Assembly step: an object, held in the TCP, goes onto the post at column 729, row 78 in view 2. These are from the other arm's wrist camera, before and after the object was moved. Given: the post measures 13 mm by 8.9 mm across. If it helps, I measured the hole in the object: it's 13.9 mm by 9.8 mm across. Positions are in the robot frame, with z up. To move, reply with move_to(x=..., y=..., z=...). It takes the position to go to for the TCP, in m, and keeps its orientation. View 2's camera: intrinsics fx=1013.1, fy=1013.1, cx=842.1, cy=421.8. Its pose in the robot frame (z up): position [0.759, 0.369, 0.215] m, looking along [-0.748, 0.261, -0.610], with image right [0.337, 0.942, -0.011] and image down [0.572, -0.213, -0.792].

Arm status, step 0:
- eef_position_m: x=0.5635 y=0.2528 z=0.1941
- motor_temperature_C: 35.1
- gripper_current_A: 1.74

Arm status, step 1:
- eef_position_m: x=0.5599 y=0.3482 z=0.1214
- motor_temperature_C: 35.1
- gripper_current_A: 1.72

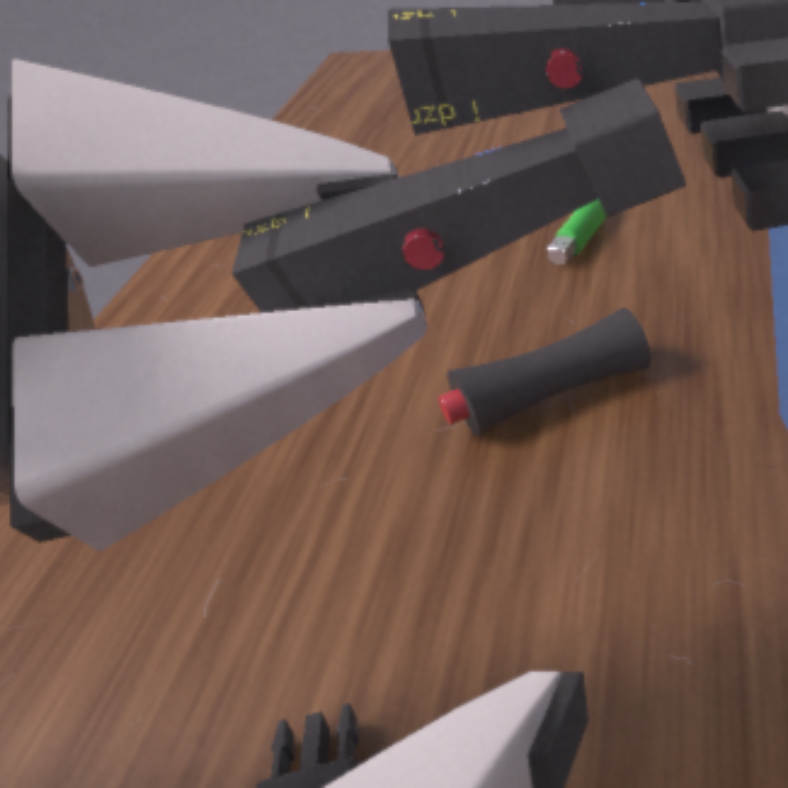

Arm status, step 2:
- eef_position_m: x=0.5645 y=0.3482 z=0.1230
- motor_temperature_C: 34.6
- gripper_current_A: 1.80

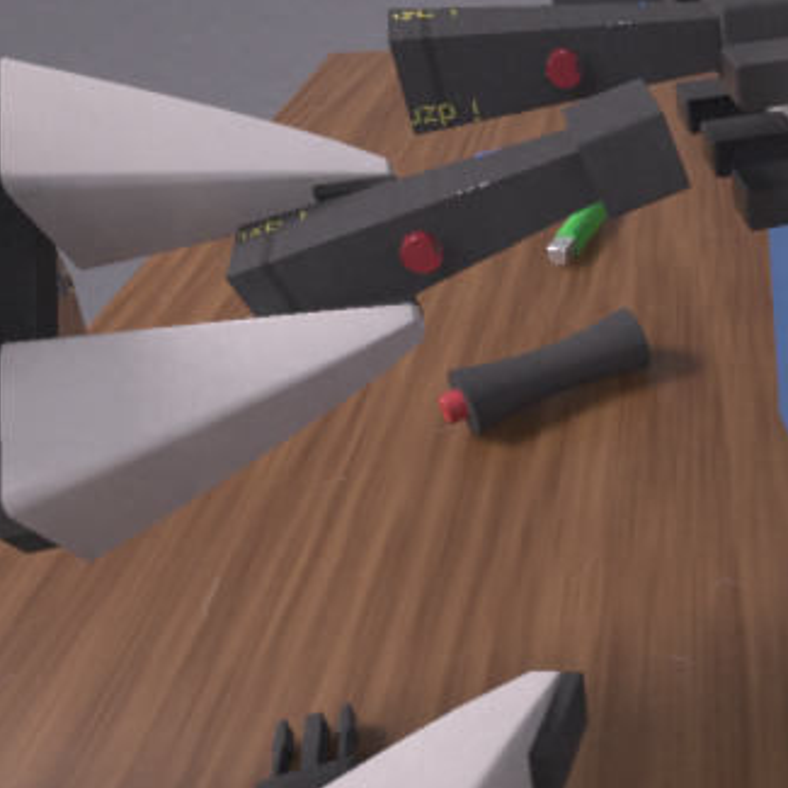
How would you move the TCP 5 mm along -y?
move_to(x=0.5645, y=0.3432, z=0.1230)
